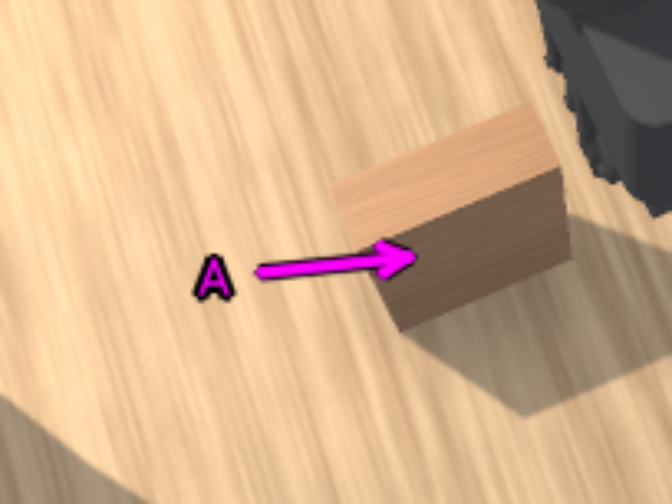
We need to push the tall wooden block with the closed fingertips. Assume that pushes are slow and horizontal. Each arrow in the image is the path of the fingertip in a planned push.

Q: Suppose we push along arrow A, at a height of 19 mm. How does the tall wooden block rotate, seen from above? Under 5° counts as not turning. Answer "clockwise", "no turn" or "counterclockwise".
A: no turn
